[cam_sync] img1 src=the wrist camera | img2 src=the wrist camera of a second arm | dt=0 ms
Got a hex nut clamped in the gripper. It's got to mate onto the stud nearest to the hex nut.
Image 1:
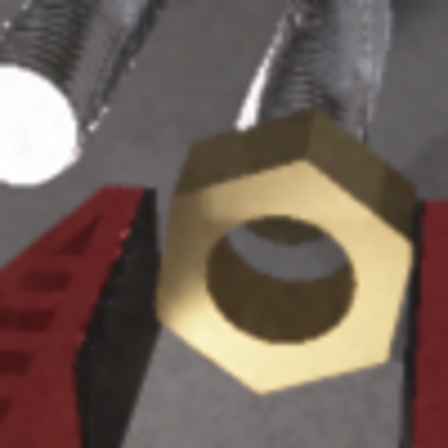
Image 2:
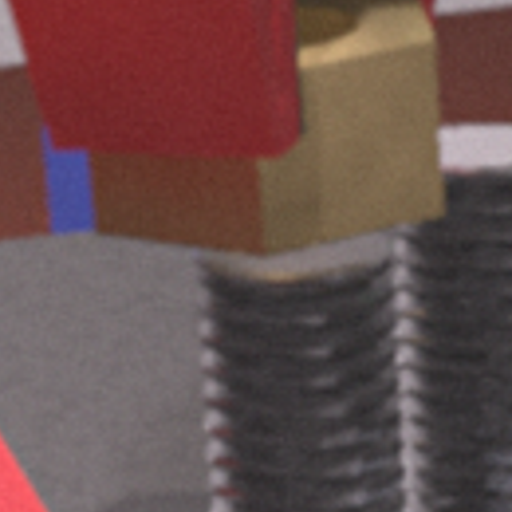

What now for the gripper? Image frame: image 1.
Tilt the hex nut's back end 2° to the left, pivoting on its leading end. Shift the hex nut 2 mm to the left and 1 mm nearer to the camera. Then guide it straight on.
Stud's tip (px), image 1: [286, 190]
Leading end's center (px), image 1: [294, 219]
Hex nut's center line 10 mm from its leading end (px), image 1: [284, 264]
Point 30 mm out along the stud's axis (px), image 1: [242, 332]
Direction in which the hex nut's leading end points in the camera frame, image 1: [0.06, -0.49, 0.87]
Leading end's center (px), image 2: [264, 197]
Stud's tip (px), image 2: [291, 243]
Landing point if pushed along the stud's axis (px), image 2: [267, 247]
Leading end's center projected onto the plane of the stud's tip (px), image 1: [299, 202]
